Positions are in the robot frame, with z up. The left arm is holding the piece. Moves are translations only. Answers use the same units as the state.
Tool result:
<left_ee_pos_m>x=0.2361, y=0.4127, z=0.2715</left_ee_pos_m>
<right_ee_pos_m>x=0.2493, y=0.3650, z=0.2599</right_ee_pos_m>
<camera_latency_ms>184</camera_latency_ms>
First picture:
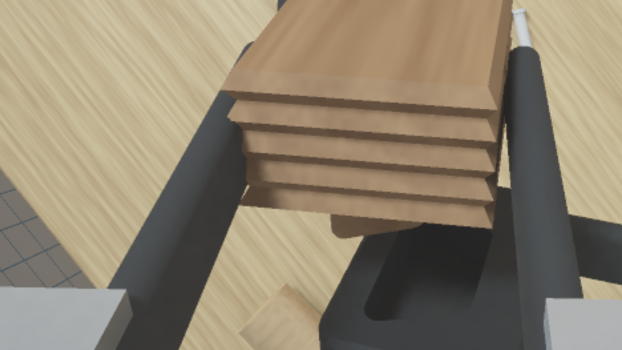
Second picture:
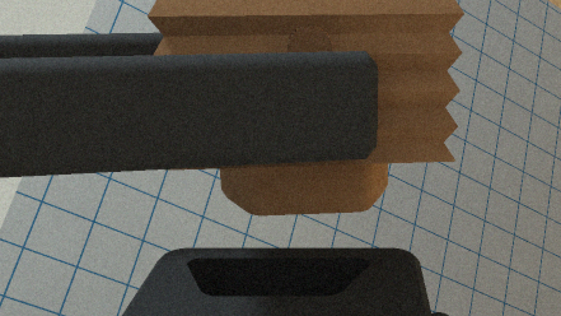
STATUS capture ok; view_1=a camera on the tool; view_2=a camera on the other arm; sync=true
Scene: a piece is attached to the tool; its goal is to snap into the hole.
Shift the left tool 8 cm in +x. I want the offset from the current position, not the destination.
x=0.0800, y=0.0000, z=0.0000
